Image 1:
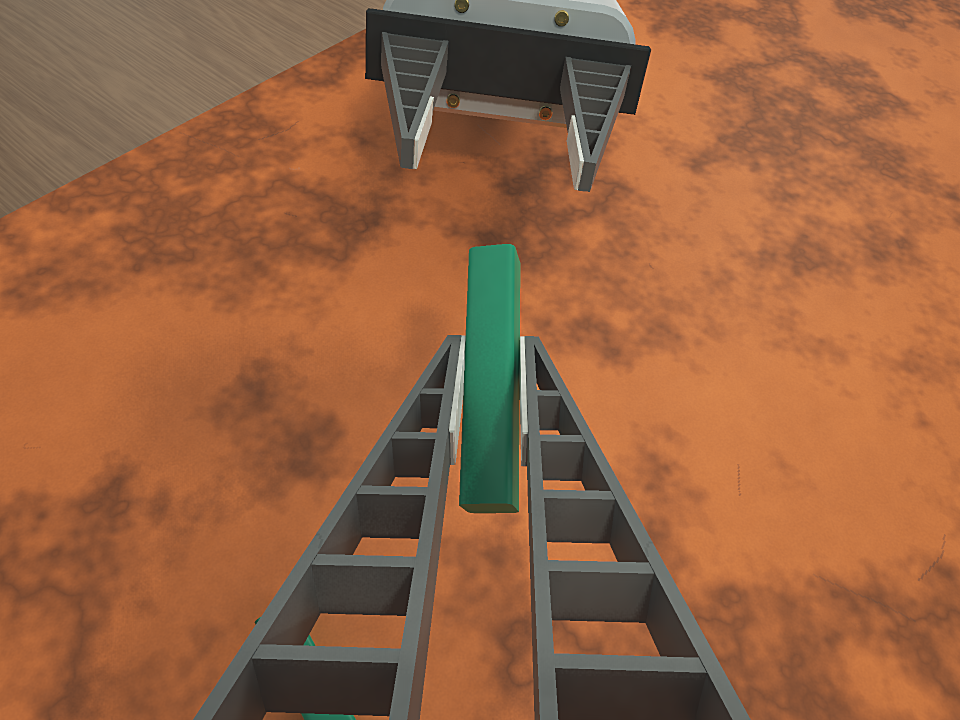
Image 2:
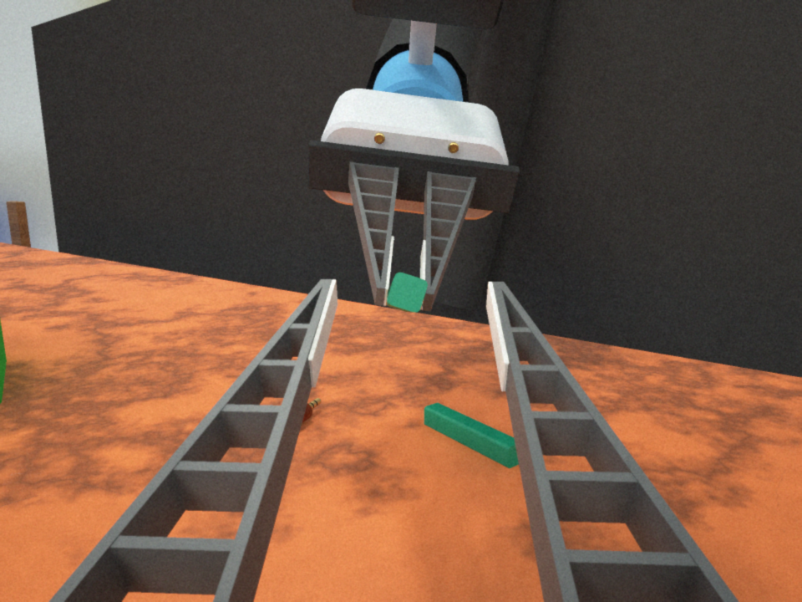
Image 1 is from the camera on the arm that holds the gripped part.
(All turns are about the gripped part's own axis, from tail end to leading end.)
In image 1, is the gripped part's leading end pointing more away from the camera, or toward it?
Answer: Away
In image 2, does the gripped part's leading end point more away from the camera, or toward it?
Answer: Toward
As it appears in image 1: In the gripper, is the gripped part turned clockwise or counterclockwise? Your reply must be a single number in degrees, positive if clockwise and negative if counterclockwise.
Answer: -11
